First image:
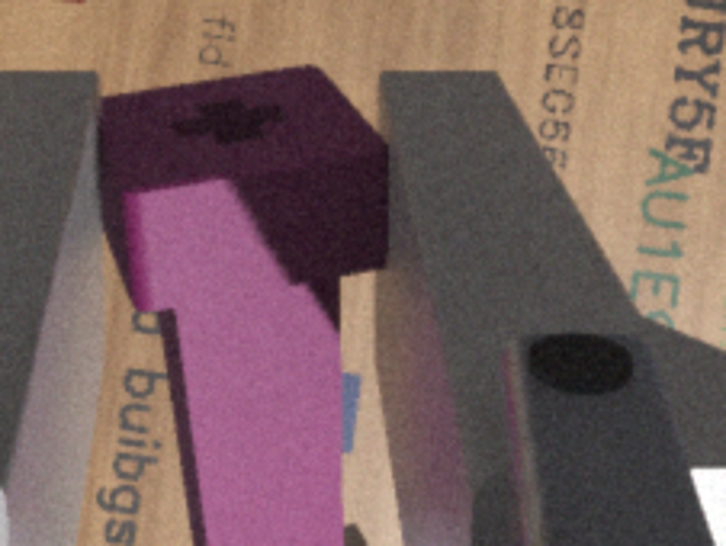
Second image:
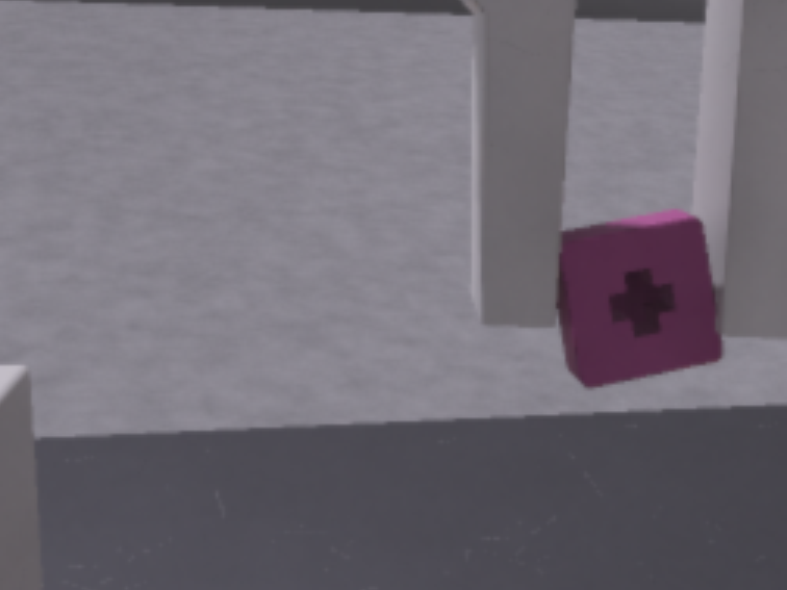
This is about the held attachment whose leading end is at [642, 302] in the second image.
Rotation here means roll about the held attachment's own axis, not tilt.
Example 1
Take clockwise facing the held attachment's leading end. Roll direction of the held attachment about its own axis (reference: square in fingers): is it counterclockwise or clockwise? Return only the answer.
Counterclockwise
